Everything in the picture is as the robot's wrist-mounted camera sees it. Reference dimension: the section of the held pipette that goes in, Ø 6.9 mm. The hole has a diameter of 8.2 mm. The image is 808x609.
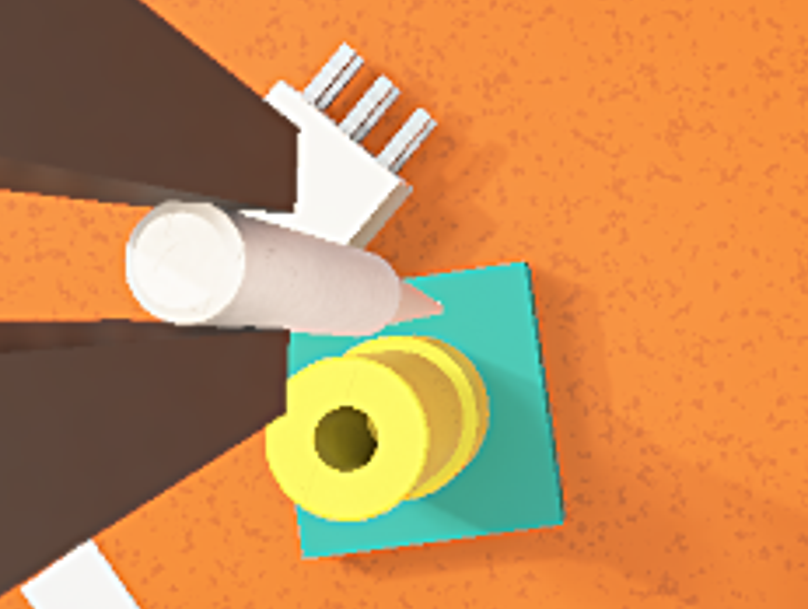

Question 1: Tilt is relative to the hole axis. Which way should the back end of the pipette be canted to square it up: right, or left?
It should be canted right.
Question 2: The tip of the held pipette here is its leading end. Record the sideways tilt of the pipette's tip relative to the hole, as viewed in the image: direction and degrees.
Right, 4°
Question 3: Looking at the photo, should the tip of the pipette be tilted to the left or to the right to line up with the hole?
To the left.
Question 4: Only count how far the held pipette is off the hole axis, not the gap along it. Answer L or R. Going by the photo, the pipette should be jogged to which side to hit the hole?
L
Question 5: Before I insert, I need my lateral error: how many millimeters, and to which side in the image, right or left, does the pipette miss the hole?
11 mm, right
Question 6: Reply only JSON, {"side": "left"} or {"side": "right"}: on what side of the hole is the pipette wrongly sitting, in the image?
{"side": "right"}
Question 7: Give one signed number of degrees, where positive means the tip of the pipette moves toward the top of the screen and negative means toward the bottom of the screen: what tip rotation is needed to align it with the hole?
2
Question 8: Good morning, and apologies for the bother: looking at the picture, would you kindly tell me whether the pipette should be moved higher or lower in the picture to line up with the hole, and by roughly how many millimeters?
Lower, by 16 mm
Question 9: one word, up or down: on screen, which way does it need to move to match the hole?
down
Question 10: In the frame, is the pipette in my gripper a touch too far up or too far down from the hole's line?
up
